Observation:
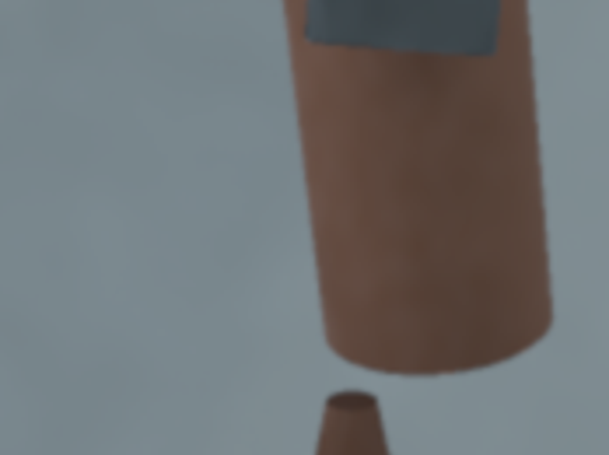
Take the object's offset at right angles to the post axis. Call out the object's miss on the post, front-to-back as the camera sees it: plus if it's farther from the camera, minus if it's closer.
+1.1 mm

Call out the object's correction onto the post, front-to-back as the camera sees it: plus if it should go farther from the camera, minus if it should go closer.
-1.1 mm

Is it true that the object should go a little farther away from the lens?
No

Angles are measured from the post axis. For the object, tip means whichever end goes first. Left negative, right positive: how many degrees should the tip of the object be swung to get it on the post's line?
-6°

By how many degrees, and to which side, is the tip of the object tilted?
6° to the right

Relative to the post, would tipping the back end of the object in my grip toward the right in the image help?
Yes

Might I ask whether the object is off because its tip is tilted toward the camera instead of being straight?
No

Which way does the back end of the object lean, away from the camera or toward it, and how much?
Toward the camera, 5 degrees.

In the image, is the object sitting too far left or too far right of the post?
Right

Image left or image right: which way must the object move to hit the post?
Image left

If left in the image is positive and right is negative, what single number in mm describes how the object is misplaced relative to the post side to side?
-7.2 mm
